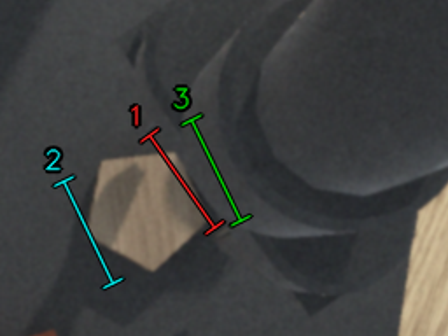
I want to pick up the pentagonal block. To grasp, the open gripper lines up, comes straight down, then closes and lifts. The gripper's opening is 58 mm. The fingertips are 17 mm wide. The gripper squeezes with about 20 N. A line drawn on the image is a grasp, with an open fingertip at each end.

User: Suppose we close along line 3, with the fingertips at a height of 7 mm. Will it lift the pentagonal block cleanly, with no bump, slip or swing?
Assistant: No
